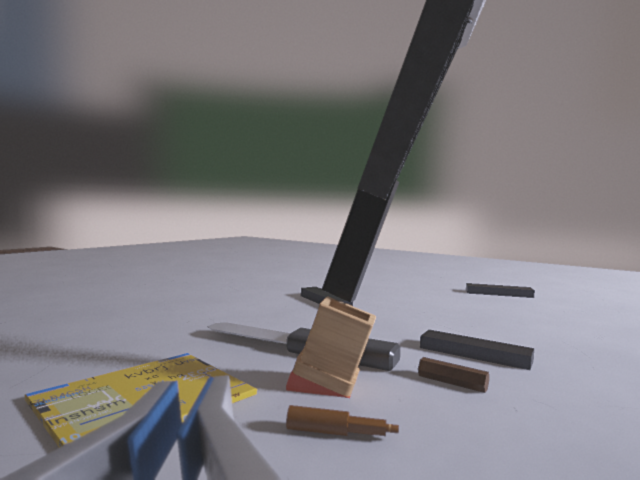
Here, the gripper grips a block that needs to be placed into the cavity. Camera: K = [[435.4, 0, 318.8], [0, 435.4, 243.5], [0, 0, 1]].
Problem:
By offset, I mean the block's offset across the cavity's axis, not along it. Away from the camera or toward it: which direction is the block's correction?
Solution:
Toward the camera.

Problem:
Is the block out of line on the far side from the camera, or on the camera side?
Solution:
On the far side from the camera, 12.4 mm.

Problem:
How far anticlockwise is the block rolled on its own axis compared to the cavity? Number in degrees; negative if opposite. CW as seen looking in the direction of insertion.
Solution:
-9

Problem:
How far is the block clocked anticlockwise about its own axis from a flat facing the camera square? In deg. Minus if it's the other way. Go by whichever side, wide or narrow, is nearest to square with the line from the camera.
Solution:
-14

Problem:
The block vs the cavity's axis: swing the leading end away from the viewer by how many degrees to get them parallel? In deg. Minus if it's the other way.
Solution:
2

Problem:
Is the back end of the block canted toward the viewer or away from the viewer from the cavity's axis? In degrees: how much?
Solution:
away, 2 degrees

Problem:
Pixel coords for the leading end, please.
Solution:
(338, 295)

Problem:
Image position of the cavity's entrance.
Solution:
(348, 310)

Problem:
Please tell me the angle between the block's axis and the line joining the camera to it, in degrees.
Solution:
77 degrees

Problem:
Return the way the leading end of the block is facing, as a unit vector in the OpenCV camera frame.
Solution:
[-0.33, 0.93, 0.12]

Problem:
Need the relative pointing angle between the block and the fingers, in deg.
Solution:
4 degrees

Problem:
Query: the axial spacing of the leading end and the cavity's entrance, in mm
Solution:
2.5 mm

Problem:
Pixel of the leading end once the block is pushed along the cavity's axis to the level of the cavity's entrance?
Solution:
(336, 299)

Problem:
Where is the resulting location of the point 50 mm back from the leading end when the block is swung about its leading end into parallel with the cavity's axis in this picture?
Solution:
(367, 215)
